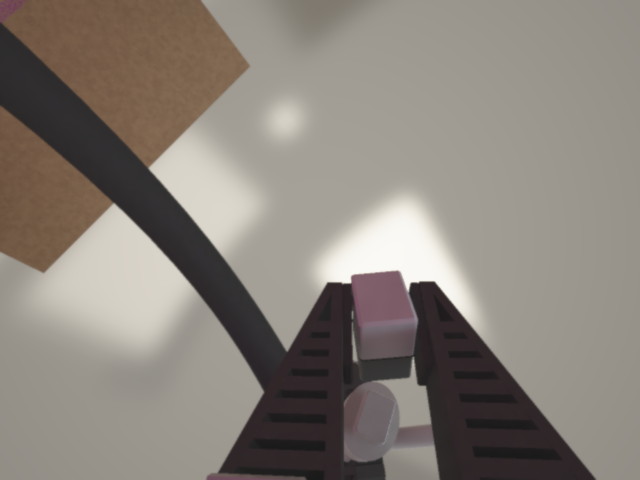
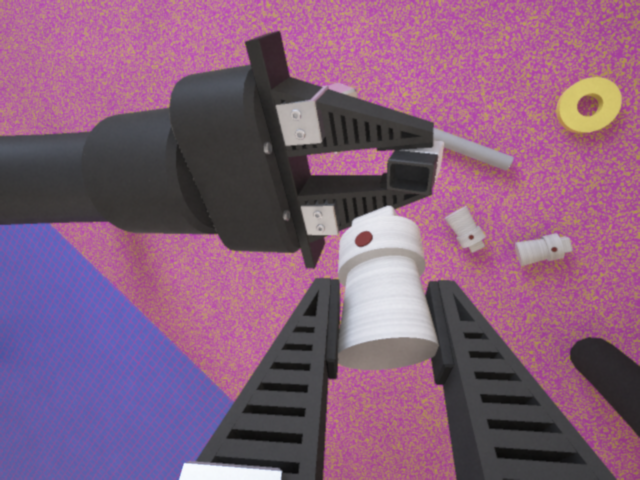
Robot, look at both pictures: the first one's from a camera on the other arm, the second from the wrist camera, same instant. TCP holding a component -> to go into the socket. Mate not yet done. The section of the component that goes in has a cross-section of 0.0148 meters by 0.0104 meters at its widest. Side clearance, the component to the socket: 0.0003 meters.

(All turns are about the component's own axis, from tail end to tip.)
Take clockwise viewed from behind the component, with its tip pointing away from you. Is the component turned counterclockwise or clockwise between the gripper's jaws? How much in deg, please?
counterclockwise, 28 deg

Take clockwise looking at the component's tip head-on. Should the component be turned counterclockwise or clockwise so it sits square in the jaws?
counterclockwise
